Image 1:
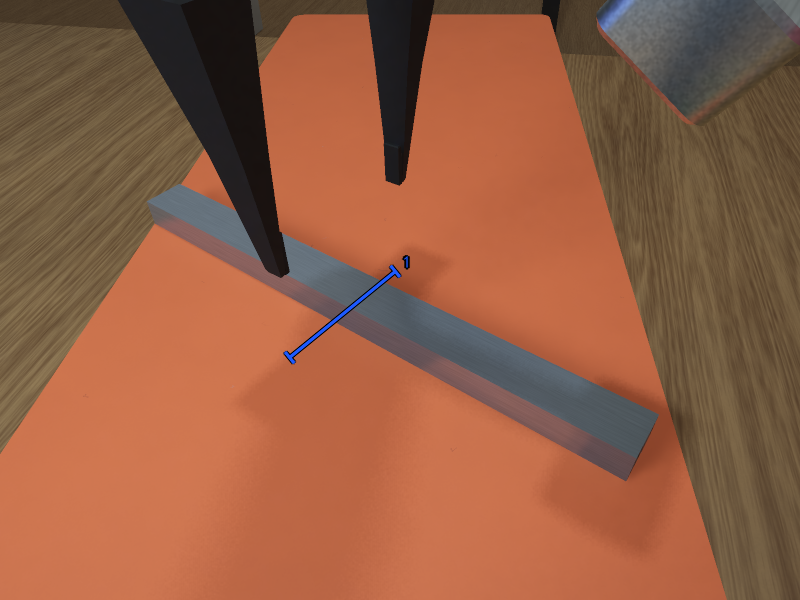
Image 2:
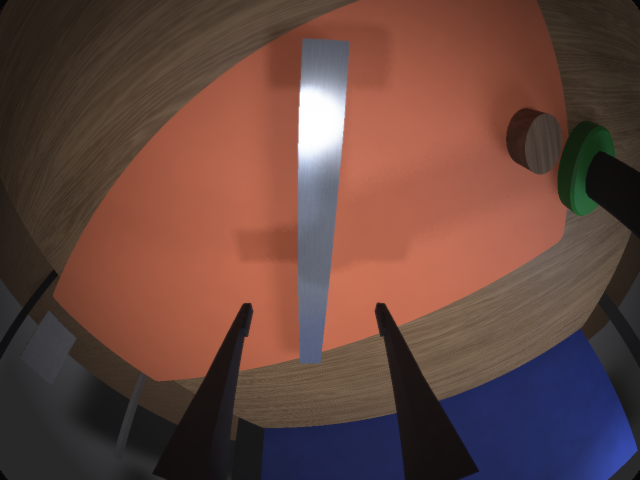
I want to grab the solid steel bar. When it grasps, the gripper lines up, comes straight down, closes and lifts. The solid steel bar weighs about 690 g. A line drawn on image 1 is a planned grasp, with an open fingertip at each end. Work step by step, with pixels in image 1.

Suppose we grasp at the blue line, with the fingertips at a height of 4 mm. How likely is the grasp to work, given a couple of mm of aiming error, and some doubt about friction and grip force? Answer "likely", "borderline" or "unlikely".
Open fingertips: (289, 357) and (395, 271)
Way in: clear.
The fingers overlap it by 11 mm from their tips.
Width at the pads: 21 mm
Once gripped, the pads press on it head-on.
Weight: about 690 g
Center of mass: (350, 297), 2 mm horizontally from the middle of where it's gripped
The pads can hold that.
Answer: likely
